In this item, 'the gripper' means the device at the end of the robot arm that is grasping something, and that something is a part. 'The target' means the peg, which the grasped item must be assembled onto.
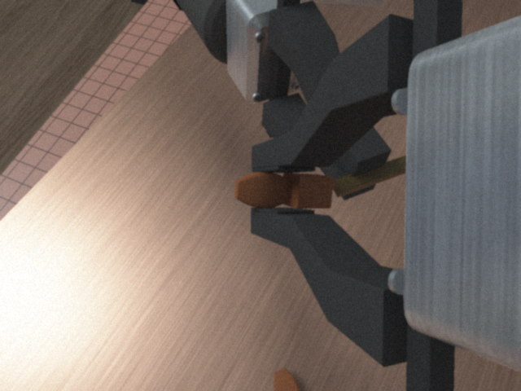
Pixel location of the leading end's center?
[323, 190]

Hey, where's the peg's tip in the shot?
[336, 188]

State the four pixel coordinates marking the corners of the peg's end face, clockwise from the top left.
[335, 179], [342, 191], [337, 198], [330, 185]

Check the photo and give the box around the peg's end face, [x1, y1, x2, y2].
[330, 179, 342, 198]

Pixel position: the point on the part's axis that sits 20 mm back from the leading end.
[277, 190]

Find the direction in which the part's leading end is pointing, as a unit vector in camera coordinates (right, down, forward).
[0.90, 0.01, 0.44]

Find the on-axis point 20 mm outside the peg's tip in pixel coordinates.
[289, 205]

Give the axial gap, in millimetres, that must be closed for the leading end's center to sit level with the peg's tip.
4.8 mm

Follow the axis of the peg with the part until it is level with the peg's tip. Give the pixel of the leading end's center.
[334, 187]

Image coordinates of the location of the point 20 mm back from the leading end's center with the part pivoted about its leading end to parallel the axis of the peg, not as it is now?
[276, 207]

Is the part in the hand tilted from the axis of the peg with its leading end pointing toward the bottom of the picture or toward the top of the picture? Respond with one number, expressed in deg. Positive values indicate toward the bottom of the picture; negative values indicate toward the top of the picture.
16

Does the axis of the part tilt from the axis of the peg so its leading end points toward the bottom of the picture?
yes

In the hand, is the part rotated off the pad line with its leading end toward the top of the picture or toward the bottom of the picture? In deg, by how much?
0°

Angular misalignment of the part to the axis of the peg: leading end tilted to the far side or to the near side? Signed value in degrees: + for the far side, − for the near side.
13

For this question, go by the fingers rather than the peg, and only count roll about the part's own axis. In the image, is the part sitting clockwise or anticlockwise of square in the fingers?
clockwise

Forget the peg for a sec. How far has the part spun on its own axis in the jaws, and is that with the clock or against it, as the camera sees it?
7 degrees with the clock
